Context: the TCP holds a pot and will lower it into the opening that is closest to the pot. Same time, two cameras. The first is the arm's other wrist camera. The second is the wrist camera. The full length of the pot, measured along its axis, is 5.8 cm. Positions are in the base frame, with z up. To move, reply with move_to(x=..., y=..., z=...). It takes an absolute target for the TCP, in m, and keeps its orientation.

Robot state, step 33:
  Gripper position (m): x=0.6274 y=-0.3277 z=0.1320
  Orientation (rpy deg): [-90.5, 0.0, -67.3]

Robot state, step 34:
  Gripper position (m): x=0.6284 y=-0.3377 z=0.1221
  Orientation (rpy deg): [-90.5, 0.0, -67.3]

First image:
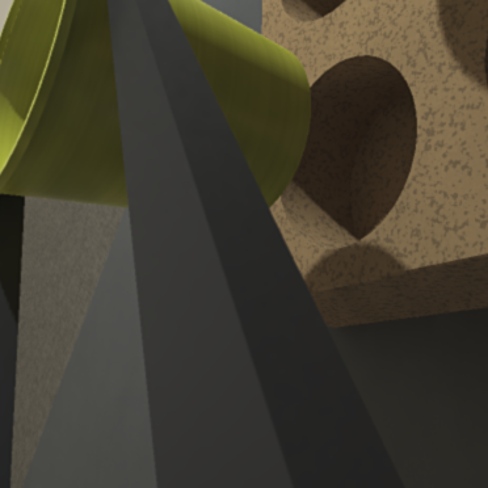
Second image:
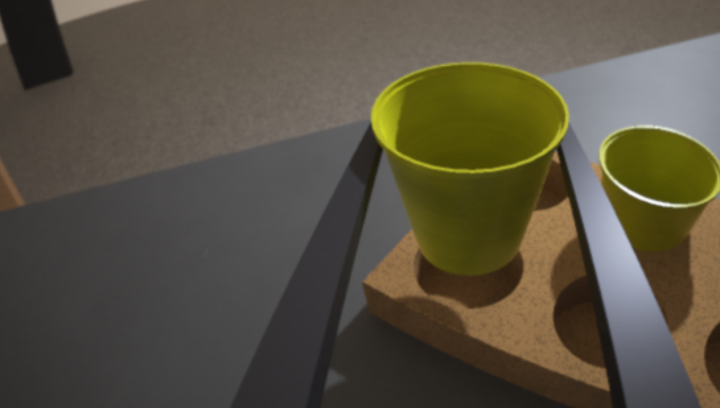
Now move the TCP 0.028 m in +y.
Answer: move_to(x=0.6284, y=-0.3097, z=0.1221)
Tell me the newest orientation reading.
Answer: [-90.5, 0.0, -67.3]
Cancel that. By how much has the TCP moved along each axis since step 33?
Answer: x=0.0010 y=-0.0100 z=-0.0099
